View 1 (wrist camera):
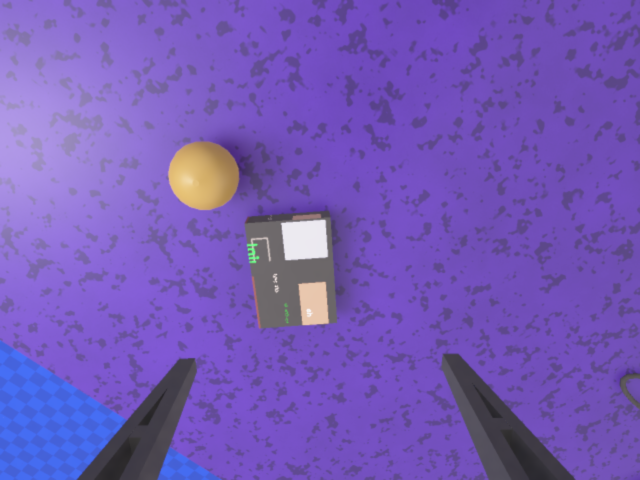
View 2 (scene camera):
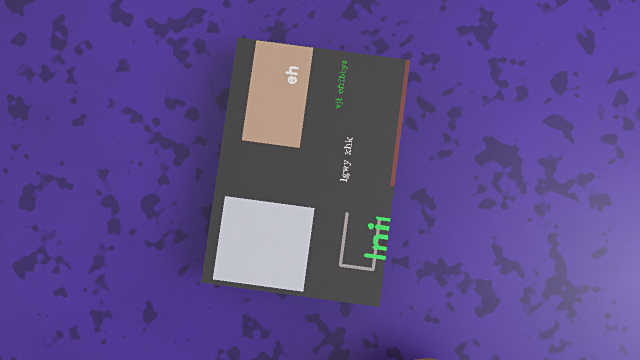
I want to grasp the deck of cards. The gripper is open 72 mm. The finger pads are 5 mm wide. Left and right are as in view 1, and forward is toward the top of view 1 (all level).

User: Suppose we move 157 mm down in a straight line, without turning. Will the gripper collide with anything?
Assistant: No
